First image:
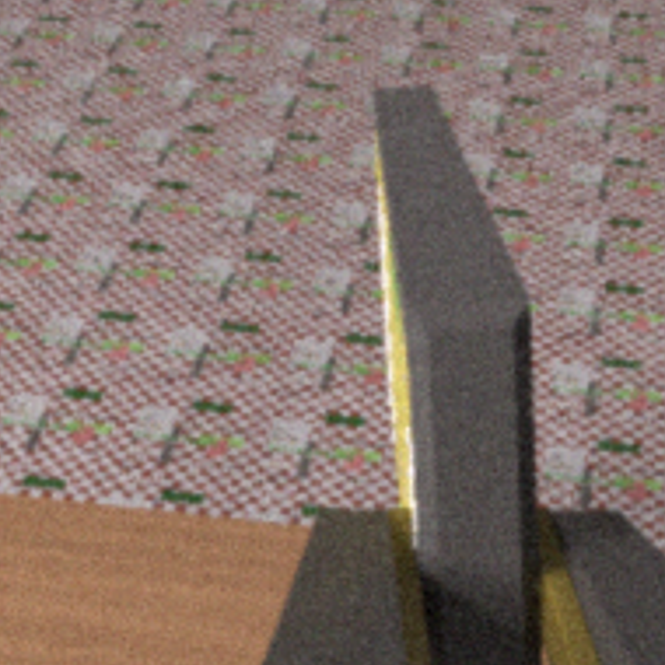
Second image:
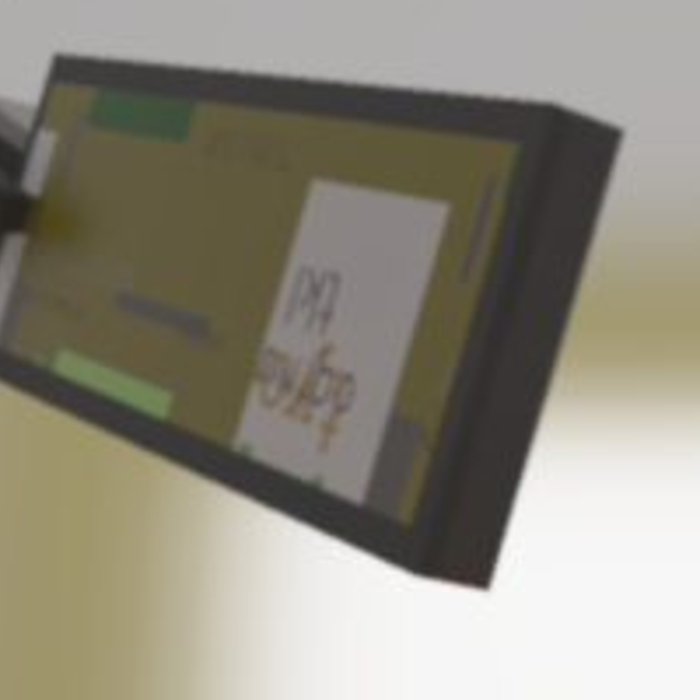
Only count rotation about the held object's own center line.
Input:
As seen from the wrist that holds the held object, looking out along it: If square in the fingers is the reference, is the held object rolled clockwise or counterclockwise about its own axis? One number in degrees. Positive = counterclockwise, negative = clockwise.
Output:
3.5
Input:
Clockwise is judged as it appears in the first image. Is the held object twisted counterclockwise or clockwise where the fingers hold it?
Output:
Counterclockwise
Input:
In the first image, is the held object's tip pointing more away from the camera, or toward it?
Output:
Away
